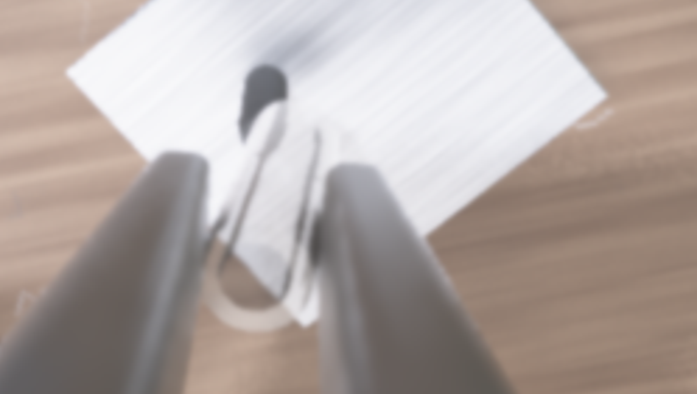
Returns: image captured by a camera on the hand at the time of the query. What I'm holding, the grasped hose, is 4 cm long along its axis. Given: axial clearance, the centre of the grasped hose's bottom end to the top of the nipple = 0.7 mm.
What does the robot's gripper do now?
Swing the grasped hose's tail end 5° right, pivoting on its leading end. Move the grasped hose 4.4 mm left. Then push it straight on.

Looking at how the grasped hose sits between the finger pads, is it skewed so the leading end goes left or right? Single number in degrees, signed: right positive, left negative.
5

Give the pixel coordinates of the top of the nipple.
[261, 137]

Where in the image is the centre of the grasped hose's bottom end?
[294, 141]

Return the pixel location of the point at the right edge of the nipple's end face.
[281, 138]

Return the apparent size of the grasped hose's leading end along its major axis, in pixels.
88

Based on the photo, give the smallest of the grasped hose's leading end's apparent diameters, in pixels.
82

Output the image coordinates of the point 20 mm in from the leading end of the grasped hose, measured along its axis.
[277, 199]

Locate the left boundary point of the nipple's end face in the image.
[240, 136]

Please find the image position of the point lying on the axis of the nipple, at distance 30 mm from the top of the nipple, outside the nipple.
[251, 231]

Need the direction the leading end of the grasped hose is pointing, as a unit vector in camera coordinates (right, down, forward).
[0.11, -0.24, 0.96]

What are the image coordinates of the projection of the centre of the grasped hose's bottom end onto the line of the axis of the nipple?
[260, 139]

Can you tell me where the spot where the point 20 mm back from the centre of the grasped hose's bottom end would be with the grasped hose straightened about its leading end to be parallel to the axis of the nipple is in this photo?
[294, 200]
